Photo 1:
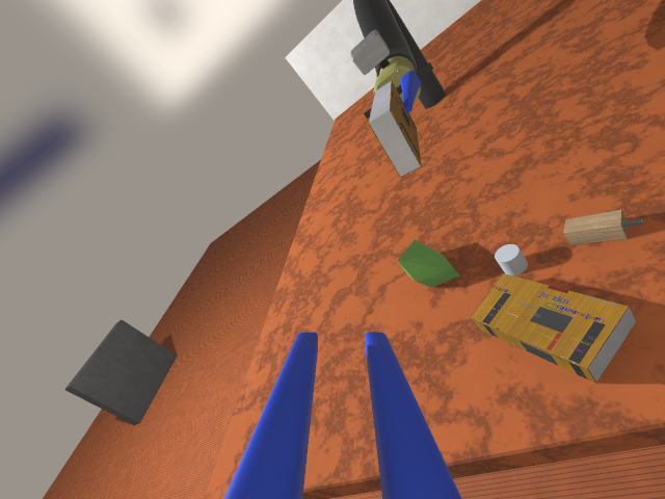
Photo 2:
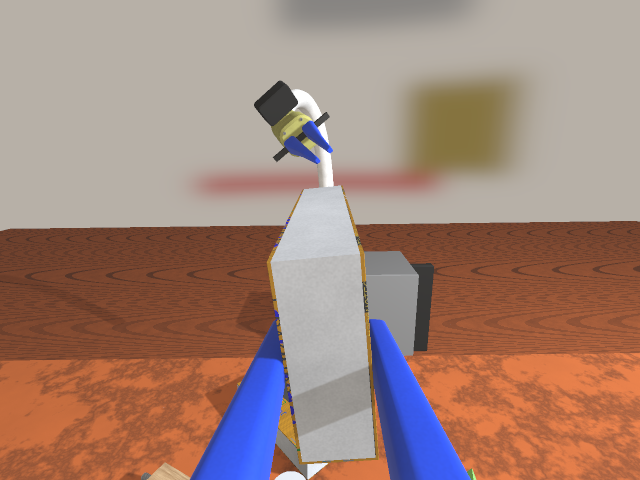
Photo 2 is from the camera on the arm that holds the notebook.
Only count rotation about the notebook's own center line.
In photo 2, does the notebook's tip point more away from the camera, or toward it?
Away
